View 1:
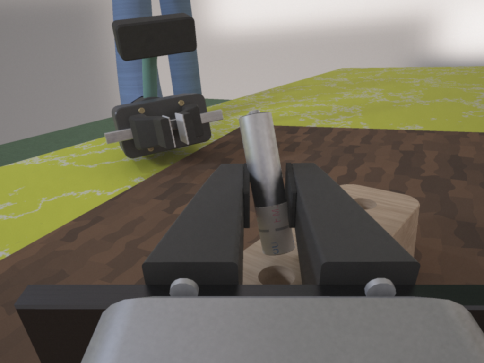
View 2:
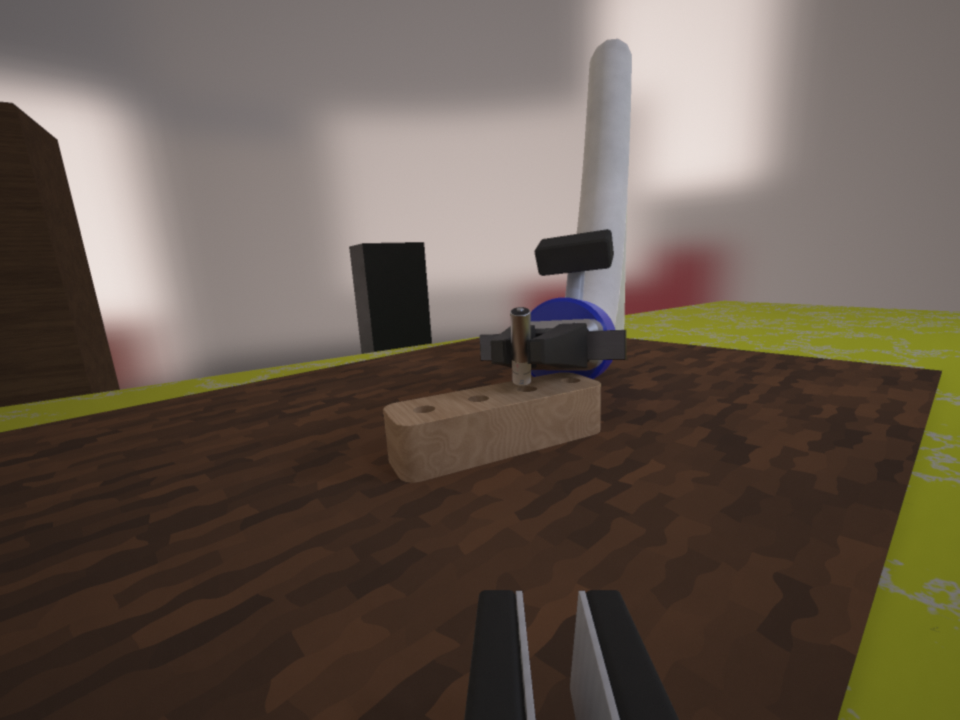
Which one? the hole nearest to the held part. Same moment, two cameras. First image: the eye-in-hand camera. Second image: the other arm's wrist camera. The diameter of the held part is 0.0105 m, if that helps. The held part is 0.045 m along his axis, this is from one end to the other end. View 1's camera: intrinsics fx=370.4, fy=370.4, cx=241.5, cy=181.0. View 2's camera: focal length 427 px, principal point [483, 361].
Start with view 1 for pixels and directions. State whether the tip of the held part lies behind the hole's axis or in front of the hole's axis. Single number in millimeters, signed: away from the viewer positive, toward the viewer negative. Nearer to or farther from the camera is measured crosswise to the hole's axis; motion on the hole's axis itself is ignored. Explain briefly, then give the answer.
View 1: tip at [279, 250], hole at [276, 276]
View 2: tip at [521, 380], hole at [527, 389]
Let g be the gap along the axis, d the offset away from view 1's camera, and s the offset to the right in view 1
s ≈ 1.2 mm
In view 1 it looks 7.9 mm out along the axis: 0.81 g + 0.59 d = 7.9
In view 2 it looks 4.7 mm out along the axis: 0.96 g - 0.27 d + 0.11 s = 4.7
Solving: g = 6.1 mm, d = 4.9 mm
Final answer: 4.9

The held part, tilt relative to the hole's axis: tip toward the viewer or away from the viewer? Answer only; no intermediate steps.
Toward

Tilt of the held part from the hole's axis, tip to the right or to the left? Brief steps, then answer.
Tip at [279, 250]
30 mm back along its center line: [262, 158]
If it were straight, that would be at [275, 162]
The difference has a component of 12.8 px to the left
At about 3.3 px/mm, that's 12.8 / 3.3 = 3.9 mm
Its upper end leans asin(3.9 / 30) = 7° that way, so its tip points to the right
Final answer: Right

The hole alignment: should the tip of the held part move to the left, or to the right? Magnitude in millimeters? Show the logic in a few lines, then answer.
Tip at [279, 250], hole at [276, 276]
Gap along the axis ≈ 6.2 mm
Pushed straight in, it lands at [279, 267]
Its miss has a component of 3.6 px to the right
Scale that way ≈ 3.12 px/mm
Offset = 3.6 / 3.12 = 1.2 mm
Final answer: 1.2 mm left
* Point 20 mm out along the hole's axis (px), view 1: [273, 219]
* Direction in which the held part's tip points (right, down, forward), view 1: [0.18, 0.98, 0.06]
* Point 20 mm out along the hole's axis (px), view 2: [526, 355]
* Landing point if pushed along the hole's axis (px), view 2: [522, 391]
